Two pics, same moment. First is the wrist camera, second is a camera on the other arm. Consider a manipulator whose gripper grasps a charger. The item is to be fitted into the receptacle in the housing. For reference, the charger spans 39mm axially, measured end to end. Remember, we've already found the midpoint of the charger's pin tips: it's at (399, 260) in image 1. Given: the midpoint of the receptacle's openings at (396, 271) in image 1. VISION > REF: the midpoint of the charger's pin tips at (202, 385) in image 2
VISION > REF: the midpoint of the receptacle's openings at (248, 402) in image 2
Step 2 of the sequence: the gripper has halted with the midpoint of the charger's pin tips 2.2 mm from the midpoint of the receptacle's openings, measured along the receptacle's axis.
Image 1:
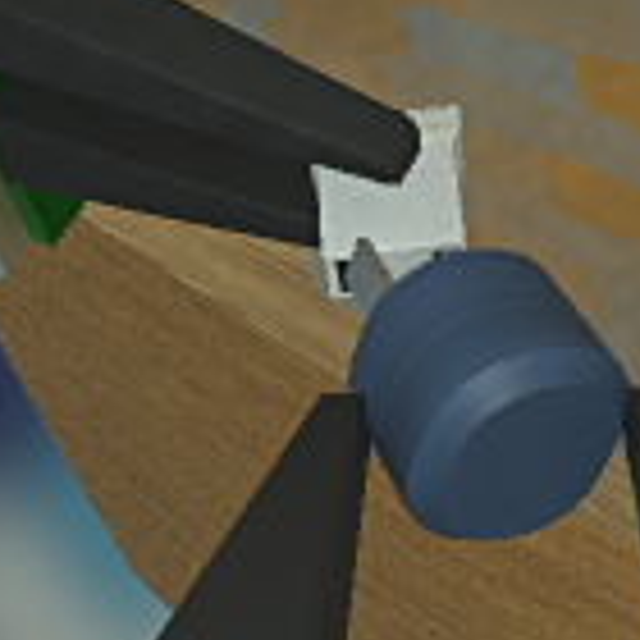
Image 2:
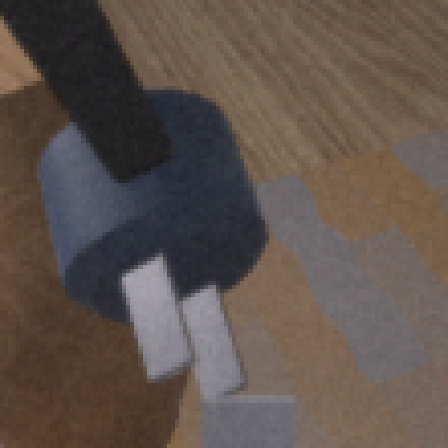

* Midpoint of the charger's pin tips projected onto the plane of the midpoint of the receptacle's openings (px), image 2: (202, 402)
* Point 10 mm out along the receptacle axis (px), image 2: (248, 322)

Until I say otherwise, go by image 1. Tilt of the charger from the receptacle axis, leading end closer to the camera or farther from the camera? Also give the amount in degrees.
17 degrees farther

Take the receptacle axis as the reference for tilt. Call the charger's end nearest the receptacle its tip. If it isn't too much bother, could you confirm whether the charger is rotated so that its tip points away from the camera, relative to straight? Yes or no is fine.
Yes

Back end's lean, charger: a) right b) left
a
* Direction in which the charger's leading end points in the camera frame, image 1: [-0.42, -0.45, 0.79]

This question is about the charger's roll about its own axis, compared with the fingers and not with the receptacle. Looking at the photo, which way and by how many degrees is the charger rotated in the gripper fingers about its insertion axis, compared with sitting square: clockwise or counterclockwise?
clockwise, 23°
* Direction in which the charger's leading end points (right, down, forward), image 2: [0.28, 0.81, -0.52]
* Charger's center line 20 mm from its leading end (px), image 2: (163, 252)
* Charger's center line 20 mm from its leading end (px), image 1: (460, 355)
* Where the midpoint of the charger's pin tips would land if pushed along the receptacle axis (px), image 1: (398, 246)

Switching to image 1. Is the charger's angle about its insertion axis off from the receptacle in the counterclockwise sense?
No.

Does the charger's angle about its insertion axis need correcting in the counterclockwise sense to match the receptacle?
Yes.

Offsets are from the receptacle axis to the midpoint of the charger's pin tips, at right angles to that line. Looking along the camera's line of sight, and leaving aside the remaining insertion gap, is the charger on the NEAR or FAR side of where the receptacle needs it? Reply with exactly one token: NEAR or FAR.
NEAR

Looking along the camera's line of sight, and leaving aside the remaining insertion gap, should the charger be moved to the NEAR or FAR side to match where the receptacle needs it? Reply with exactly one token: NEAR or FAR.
FAR

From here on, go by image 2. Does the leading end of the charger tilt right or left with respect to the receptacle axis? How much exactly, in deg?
16 degrees right
